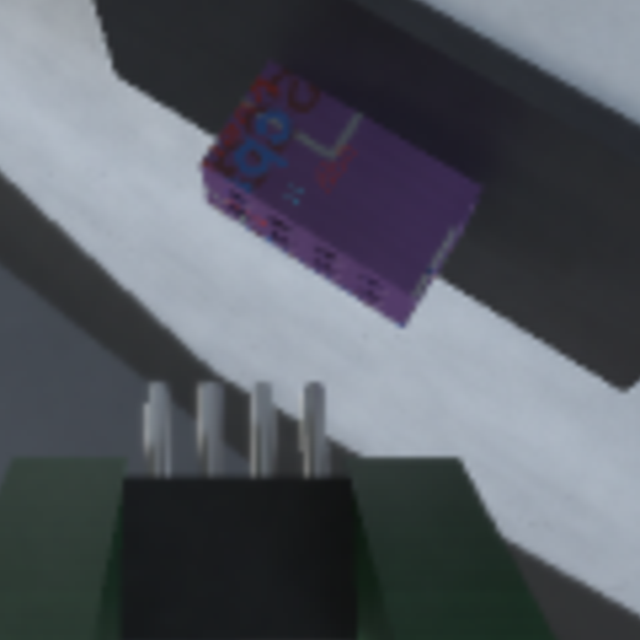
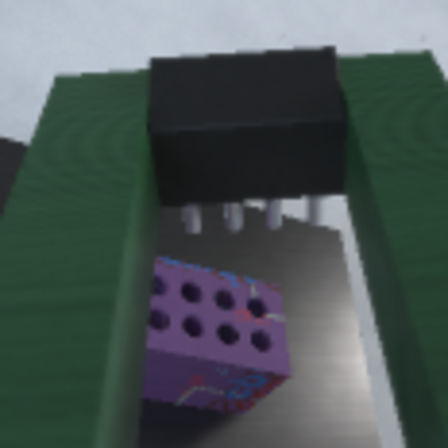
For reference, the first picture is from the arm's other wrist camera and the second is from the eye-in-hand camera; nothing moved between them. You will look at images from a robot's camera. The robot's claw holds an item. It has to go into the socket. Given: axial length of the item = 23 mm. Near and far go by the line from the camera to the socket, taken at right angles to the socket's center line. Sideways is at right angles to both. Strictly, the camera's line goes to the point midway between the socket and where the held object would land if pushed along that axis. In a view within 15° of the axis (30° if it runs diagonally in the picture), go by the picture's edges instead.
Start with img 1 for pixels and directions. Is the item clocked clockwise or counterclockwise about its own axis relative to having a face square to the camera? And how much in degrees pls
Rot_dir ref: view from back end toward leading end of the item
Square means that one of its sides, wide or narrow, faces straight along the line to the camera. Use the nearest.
Clockwise, 1 degree
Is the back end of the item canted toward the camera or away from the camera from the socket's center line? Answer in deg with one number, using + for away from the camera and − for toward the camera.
-4
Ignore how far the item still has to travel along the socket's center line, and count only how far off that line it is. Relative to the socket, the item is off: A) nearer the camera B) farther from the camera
B
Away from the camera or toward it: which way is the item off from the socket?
away
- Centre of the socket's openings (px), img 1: (304, 248)
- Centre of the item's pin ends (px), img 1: (236, 388)
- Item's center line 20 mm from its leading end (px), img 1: (237, 609)
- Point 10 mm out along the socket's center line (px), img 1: (248, 335)
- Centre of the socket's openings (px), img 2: (209, 312)
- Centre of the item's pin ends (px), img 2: (253, 207)
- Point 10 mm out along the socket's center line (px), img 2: (248, 274)
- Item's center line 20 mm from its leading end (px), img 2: (245, 104)
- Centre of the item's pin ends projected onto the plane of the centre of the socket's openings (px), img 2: (199, 262)
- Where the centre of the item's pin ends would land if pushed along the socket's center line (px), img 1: (310, 271)
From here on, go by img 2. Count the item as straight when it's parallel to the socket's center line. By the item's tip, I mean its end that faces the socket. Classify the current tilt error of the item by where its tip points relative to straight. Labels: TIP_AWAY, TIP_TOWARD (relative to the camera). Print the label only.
TIP_AWAY
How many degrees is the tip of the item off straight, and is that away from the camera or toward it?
23°, away from the camera
